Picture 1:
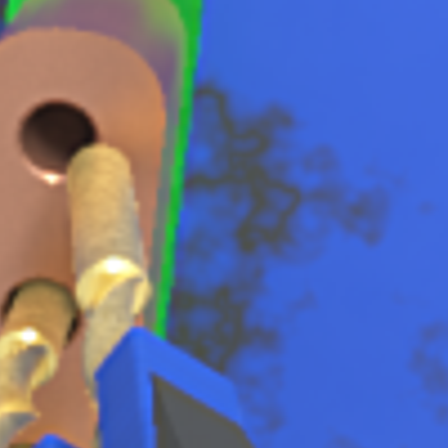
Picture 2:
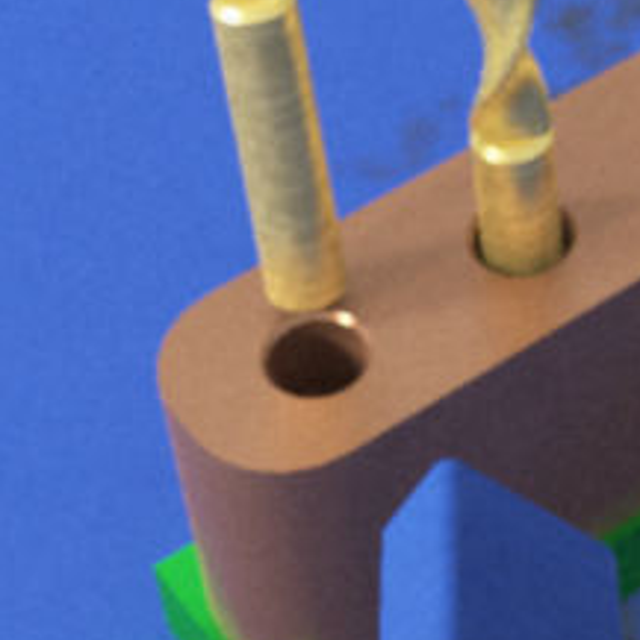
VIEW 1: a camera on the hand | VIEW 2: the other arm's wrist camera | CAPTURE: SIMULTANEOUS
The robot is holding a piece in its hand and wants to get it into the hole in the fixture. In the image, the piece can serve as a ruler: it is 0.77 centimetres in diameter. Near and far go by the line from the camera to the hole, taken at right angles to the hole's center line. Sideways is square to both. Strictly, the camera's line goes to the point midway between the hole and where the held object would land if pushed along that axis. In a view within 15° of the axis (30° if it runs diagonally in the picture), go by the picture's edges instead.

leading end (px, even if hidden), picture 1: [98, 172]
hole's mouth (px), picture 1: [57, 140]
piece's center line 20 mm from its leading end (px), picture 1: [106, 240]
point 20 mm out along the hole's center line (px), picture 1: [33, 191]
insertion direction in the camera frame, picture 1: [0.10, -0.30, 0.95]
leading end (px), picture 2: [308, 290]
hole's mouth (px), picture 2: [317, 354]
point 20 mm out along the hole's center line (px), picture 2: [292, 210]
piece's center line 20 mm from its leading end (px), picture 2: [276, 120]
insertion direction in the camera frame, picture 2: [0.04, 0.73, 0.68]
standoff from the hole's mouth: 1.9 mm
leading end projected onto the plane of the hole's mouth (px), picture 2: [310, 304]
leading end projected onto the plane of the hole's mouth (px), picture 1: [100, 168]

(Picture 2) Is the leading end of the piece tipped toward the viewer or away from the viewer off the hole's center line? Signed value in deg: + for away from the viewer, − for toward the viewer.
-10

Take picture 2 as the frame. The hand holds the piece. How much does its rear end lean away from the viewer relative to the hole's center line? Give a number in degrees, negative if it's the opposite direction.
10

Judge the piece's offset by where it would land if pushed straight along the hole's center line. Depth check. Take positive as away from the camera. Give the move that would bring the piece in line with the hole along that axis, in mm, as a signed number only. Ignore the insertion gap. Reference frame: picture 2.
-6.3

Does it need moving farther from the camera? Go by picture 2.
No.

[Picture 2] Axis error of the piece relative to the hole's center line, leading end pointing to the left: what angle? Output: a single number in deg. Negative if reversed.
-1

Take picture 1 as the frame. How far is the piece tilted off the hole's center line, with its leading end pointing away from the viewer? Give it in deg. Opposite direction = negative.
-1
